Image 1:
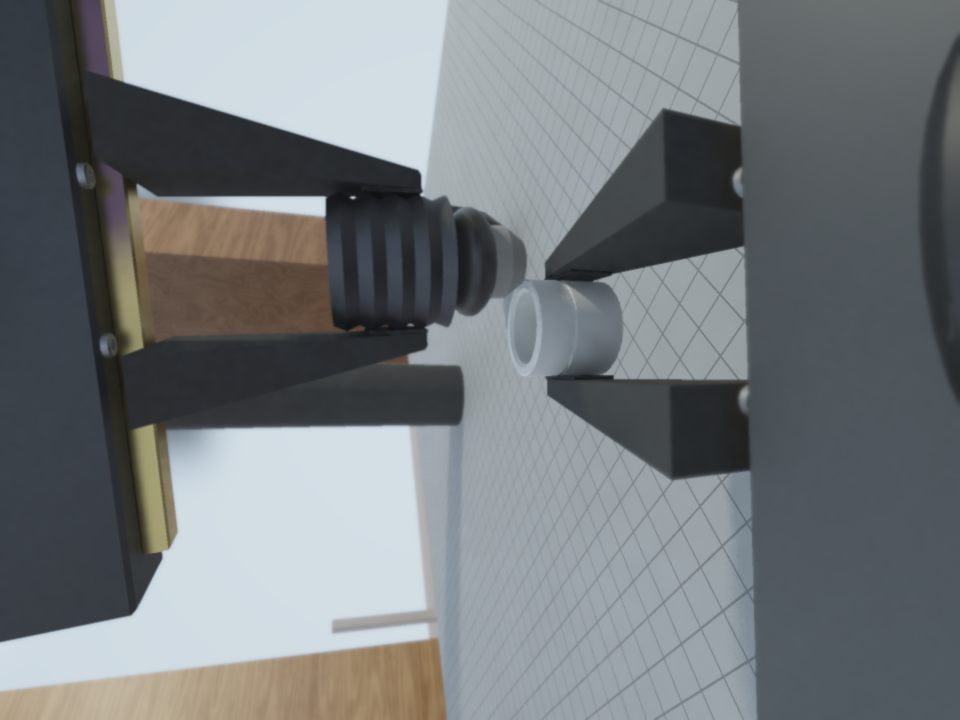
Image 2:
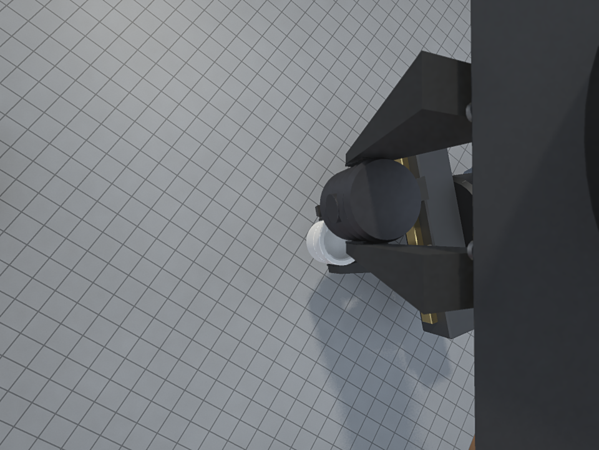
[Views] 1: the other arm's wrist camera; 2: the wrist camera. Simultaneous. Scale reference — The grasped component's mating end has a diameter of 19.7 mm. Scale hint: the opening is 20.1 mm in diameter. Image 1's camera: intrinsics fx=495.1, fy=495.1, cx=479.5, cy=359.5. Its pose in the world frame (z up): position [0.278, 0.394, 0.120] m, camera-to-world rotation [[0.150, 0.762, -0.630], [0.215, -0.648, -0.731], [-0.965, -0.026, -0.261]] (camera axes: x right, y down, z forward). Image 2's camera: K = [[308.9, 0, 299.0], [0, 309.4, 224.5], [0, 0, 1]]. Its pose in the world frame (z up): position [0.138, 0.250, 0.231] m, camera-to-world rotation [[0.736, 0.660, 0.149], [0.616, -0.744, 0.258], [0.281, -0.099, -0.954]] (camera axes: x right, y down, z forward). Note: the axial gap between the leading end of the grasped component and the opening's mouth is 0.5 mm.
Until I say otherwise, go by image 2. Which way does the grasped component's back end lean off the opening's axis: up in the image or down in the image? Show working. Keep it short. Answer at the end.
Tip at (335, 208)
50 mm back along its center line: (385, 199)
If it were straight, that would be at (385, 193)
The difference has a component of 6.1 px down in the image
At about 2.52 px/mm, that's 6.1 / 2.52 = 2.4 mm
Its back end leans asin(2.4 / 50) = 3° that way, so its tip points up in the image
Final answer: down
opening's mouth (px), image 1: (522, 328)
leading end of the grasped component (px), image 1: (519, 262)
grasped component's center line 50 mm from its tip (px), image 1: (333, 263)
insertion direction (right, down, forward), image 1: [0.97, -0.01, 0.26]
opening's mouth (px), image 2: (342, 240)
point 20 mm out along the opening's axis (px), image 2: (359, 240)
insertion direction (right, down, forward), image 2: [-0.28, 0.06, 0.96]
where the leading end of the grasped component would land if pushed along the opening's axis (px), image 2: (335, 208)
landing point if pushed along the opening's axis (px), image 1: (520, 262)
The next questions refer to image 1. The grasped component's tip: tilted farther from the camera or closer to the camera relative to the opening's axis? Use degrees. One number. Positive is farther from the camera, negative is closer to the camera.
0
